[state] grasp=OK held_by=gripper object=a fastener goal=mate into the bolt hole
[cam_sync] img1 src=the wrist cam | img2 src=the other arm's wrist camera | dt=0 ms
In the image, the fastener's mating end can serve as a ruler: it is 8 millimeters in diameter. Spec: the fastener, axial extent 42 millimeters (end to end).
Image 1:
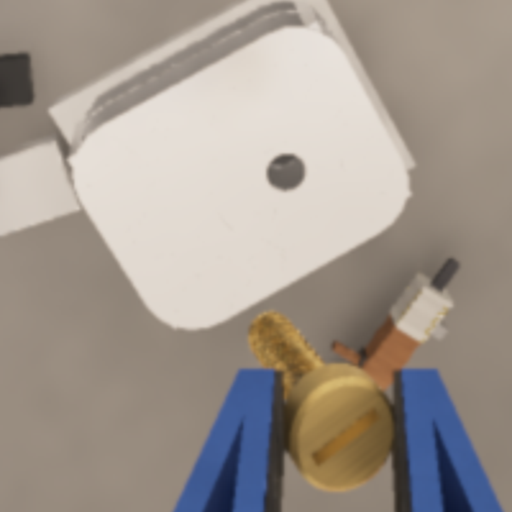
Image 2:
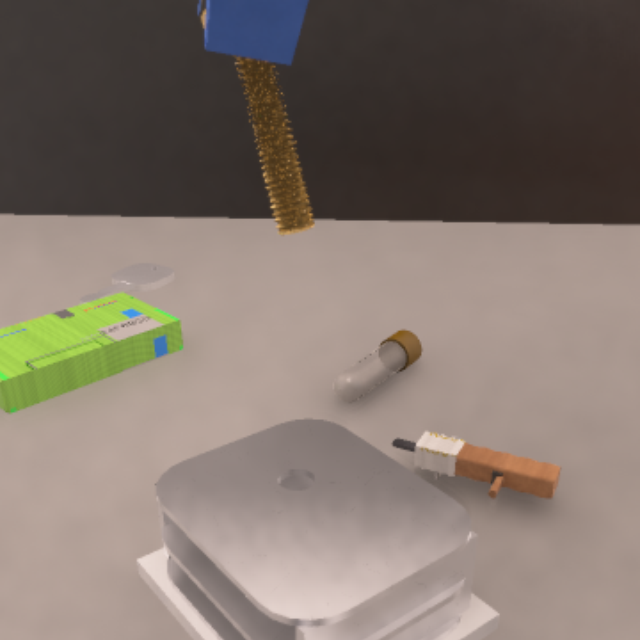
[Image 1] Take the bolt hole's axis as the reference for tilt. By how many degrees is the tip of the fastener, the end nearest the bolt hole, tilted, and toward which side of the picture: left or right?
11° to the left
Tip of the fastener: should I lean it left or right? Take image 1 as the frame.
Right.
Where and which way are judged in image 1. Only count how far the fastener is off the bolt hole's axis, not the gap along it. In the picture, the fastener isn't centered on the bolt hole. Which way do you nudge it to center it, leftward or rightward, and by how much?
Rightward, 10 mm
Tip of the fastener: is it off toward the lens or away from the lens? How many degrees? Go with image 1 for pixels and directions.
Away from the lens, 10°
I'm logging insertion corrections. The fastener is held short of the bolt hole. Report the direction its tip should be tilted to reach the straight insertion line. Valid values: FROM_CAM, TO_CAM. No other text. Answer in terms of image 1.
TO_CAM
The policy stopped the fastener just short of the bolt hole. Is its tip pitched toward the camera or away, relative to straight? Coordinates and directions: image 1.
Its tip is pitched away from the camera.
